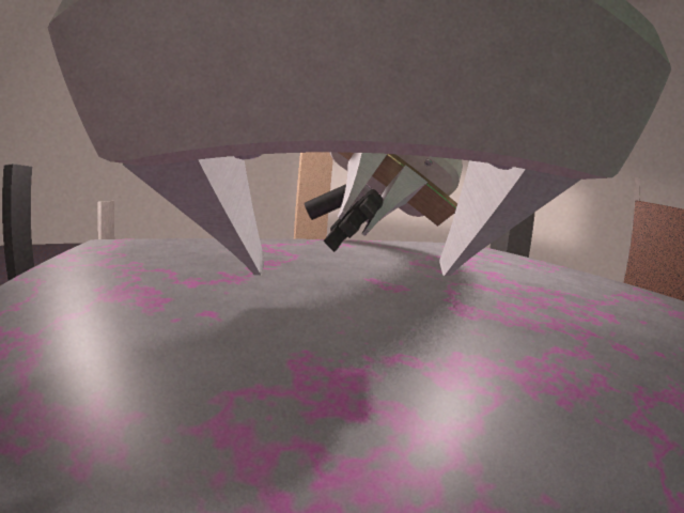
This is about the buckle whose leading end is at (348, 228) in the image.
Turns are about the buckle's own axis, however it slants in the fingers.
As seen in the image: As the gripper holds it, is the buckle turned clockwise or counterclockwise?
clockwise

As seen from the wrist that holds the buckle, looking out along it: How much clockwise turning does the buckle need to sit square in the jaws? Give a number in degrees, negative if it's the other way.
11.4

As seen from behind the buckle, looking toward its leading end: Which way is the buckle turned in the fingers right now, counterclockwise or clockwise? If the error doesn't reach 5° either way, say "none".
counterclockwise
